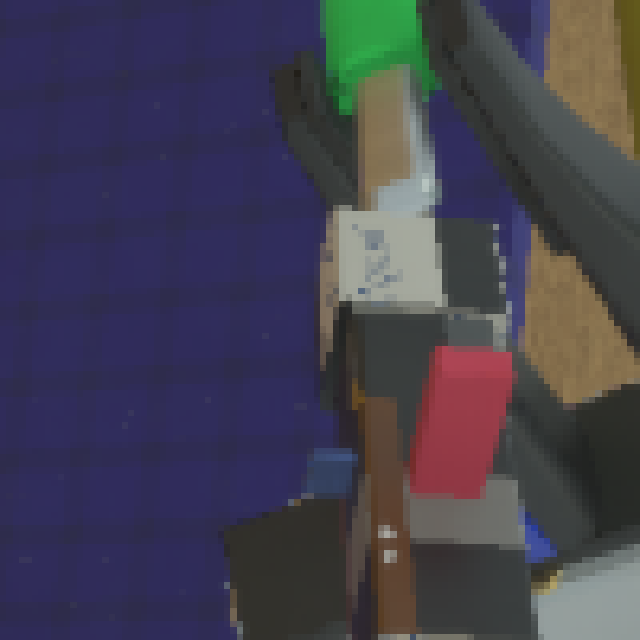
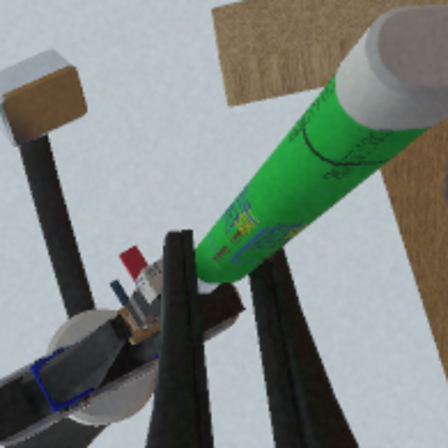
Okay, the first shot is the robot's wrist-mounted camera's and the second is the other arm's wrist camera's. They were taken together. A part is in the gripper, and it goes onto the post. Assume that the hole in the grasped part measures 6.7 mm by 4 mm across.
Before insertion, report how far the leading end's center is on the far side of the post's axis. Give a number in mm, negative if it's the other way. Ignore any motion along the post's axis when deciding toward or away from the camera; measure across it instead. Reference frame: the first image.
-5.0
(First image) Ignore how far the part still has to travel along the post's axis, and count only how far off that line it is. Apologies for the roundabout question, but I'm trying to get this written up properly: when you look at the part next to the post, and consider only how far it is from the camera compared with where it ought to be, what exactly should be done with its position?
Move it farther from the camera
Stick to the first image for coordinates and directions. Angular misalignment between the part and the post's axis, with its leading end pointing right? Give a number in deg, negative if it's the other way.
0.4
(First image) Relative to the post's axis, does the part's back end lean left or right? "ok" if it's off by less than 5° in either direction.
ok
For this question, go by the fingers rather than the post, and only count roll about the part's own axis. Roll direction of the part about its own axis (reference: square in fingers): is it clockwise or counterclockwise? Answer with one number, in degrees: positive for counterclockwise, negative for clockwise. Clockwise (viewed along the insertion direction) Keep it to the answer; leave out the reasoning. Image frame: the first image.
-3.0
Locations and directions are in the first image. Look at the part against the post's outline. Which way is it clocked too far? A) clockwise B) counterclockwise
A
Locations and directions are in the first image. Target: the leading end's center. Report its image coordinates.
(402, 267)
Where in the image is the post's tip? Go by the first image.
(401, 207)
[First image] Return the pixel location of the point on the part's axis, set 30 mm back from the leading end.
(431, 539)
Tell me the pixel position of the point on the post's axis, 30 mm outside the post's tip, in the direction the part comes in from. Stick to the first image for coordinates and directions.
(430, 450)
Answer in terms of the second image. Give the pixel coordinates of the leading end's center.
(178, 274)
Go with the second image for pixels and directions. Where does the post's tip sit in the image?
(197, 284)
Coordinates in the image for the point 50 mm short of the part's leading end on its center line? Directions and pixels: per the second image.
(147, 312)
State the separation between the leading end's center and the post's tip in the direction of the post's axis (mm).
15.1 mm
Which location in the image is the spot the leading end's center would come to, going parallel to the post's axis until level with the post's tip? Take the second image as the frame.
(192, 258)
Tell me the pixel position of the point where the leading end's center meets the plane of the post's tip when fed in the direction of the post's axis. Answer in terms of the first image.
(388, 153)
